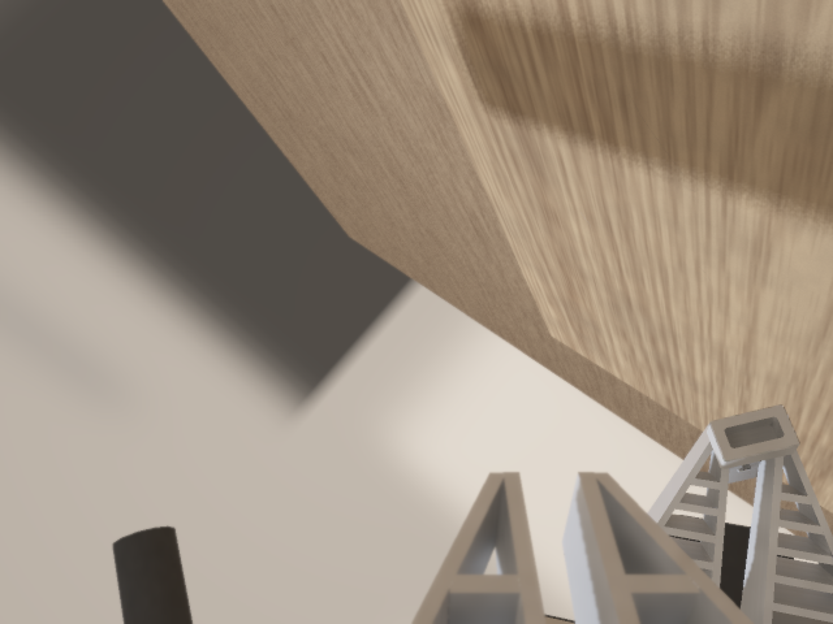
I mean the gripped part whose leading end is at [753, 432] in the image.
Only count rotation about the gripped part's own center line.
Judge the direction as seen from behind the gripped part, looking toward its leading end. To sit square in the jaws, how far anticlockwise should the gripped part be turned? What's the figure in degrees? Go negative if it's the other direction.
21.6

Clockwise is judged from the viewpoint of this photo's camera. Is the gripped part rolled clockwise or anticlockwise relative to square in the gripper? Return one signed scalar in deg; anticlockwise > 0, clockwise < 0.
21.6

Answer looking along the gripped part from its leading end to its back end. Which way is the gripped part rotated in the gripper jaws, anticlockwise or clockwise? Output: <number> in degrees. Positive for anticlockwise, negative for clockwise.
21.6

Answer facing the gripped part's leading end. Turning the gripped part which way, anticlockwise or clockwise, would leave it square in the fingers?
clockwise
